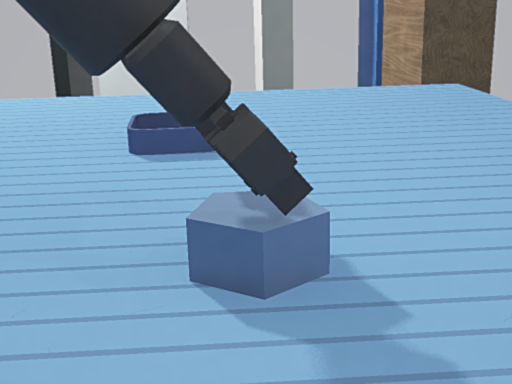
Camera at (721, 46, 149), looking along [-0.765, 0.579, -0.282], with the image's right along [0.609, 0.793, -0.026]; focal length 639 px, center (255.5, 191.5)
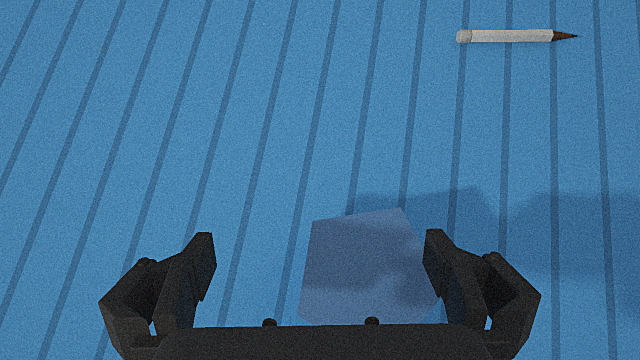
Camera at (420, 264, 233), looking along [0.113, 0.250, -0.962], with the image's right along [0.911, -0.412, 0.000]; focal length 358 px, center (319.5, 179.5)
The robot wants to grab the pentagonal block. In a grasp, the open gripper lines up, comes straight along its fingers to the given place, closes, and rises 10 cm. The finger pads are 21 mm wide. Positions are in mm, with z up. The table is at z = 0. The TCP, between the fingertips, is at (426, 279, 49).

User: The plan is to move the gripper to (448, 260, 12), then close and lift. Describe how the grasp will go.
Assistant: It's held firmly, and lifts cleanly.

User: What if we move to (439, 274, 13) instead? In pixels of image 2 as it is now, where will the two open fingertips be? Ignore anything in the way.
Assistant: (254, 252) and (430, 249)

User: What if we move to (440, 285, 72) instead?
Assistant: (225, 219) and (458, 215)

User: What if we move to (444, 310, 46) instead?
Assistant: (227, 183) and (422, 180)
